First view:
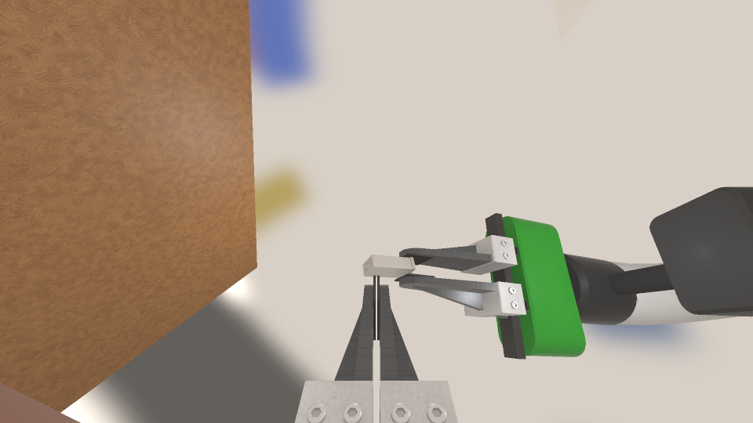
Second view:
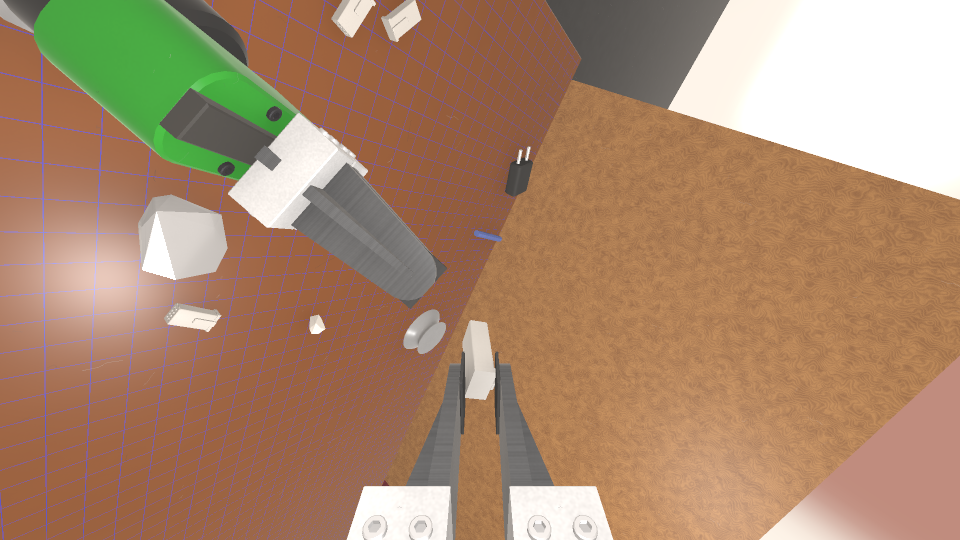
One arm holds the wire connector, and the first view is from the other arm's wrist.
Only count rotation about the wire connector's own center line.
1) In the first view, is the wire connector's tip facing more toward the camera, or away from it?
Toward
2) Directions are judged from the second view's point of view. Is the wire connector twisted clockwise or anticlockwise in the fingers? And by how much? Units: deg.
16° clockwise
